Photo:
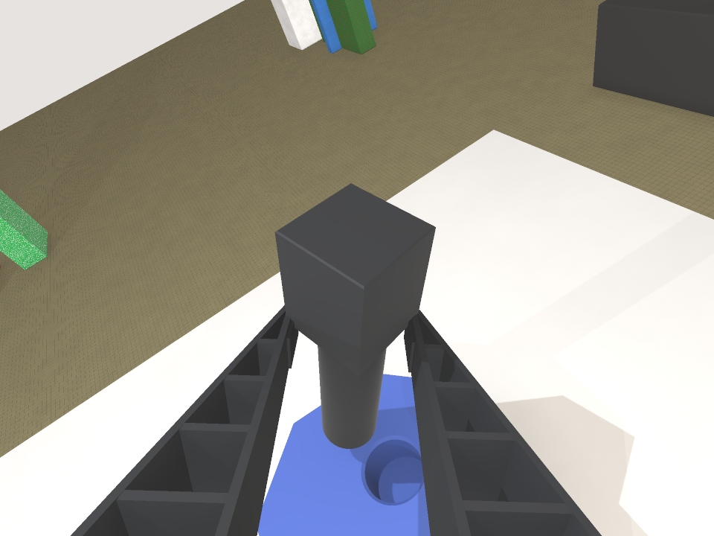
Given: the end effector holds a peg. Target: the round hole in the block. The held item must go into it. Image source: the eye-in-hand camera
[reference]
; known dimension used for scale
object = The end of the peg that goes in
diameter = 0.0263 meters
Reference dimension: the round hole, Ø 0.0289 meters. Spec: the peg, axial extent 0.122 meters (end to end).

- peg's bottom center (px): (349, 421)
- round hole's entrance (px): (392, 468)
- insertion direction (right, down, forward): [0.31, 0.65, 0.69]
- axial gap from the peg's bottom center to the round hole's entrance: 16.5 mm

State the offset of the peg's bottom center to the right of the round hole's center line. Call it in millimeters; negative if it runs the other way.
-16.6

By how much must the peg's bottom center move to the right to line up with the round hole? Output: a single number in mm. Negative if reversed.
16.6

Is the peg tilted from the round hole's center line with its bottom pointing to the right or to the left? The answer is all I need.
left

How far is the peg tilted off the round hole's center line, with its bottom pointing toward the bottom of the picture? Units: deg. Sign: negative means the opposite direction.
2

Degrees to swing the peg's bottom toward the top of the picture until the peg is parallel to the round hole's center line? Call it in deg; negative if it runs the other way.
2

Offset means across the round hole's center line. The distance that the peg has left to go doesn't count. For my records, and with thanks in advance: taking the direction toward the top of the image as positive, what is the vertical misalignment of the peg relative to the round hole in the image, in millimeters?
+18.3 mm
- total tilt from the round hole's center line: 20 degrees
